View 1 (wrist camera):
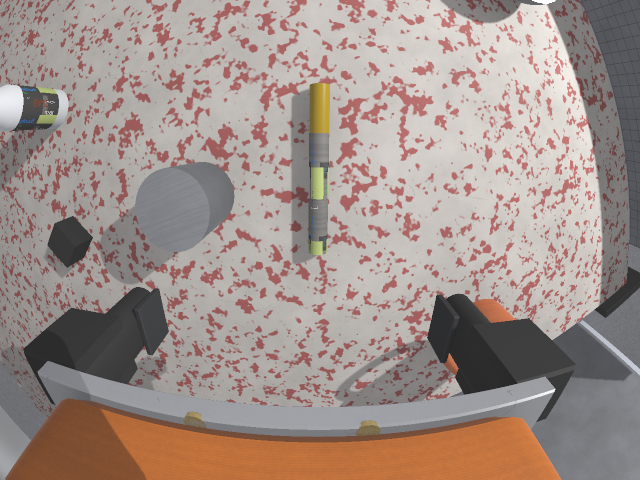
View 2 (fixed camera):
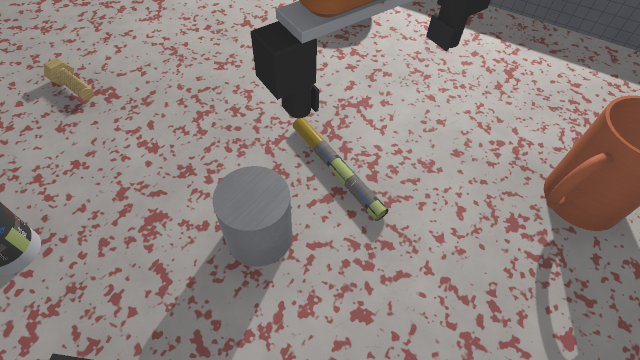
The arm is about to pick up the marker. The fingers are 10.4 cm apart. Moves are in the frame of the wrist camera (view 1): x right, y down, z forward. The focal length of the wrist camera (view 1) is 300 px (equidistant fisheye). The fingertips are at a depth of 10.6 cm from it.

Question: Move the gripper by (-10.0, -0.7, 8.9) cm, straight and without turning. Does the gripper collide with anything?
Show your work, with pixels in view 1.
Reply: Path of the gripper's tip: (294, 318) to (167, 270)
Height above the table: 15.9 cm to 7.1 cm
Nothing is in the way.
Answer: No
